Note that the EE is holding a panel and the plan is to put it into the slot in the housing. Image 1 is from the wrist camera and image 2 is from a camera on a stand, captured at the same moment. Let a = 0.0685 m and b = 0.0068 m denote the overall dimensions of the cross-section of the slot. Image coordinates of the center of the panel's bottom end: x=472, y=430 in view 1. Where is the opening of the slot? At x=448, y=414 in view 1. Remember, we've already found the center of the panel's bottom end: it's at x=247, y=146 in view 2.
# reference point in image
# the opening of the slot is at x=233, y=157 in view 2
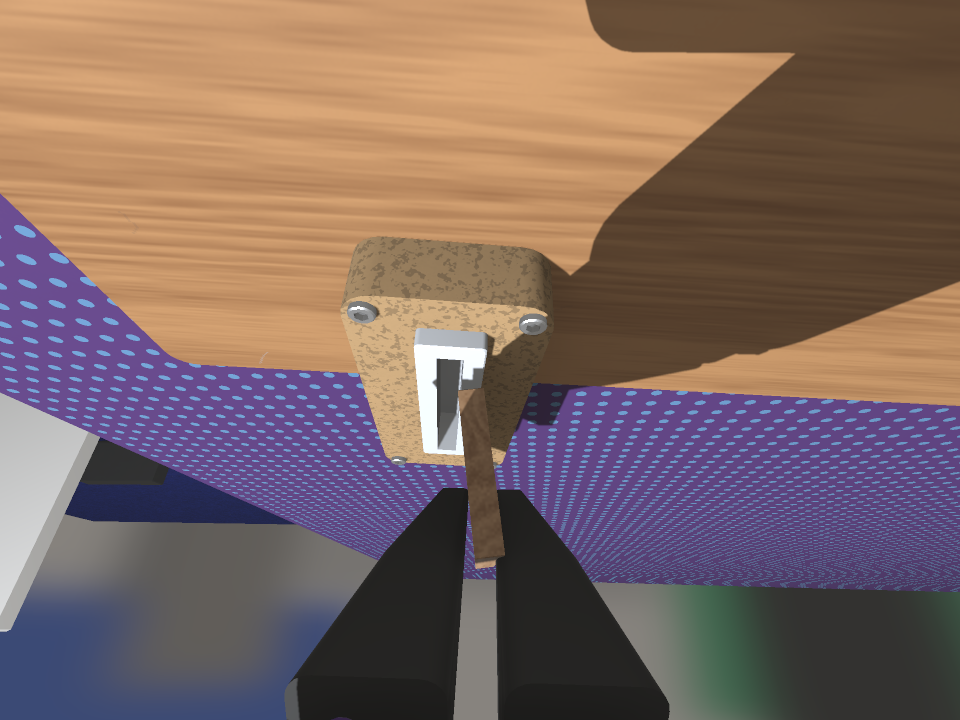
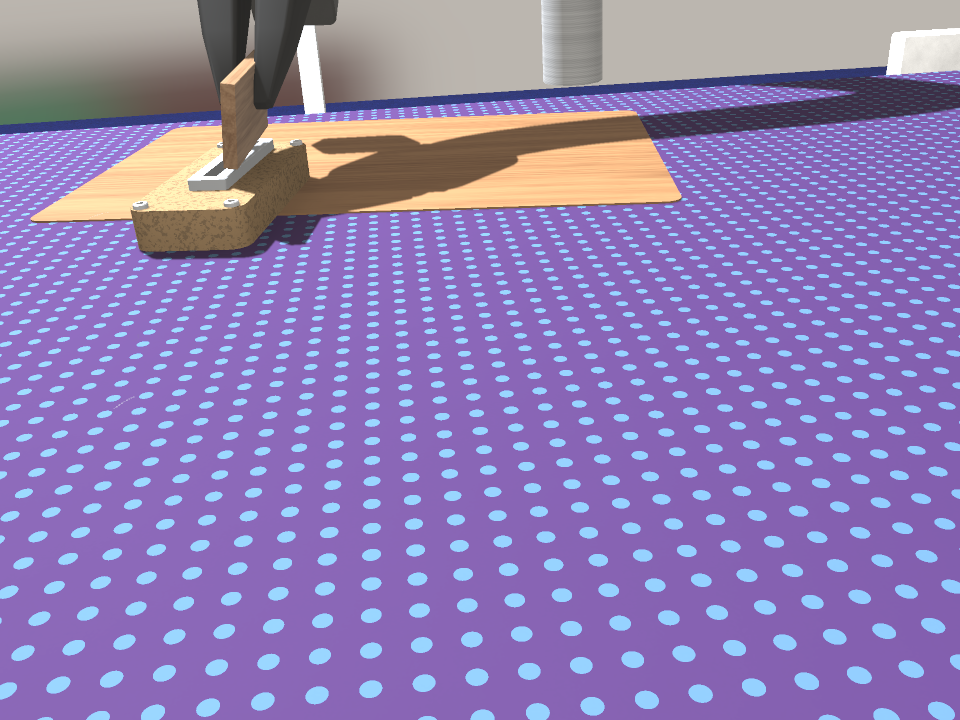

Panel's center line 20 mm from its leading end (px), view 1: x=479, y=497
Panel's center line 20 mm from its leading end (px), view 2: x=245, y=104
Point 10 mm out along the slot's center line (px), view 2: x=229, y=136
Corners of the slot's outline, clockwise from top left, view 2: x=202, y=176, x=247, y=141, x=260, y=140, x=217, y=175
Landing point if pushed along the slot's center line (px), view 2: x=248, y=156
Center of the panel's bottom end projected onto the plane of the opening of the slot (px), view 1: x=472, y=415

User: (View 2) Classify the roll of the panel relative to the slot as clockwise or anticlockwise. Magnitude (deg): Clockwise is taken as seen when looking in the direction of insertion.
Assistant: 4 degrees anticlockwise

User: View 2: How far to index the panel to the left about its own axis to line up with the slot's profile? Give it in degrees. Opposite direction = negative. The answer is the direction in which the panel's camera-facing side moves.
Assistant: 4

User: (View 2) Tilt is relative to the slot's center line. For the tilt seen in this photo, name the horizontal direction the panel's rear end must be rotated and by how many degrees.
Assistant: Left, 7°

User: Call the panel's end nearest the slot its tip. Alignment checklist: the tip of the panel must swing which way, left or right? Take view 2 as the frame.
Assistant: right

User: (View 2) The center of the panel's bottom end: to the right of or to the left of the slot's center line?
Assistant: Right

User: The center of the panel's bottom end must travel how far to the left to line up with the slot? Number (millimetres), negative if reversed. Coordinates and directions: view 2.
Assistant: 7.3

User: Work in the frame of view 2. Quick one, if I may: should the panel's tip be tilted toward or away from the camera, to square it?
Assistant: Toward

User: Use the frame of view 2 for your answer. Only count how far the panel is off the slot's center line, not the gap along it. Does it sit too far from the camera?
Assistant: No.

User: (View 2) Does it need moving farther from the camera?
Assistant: Yes.
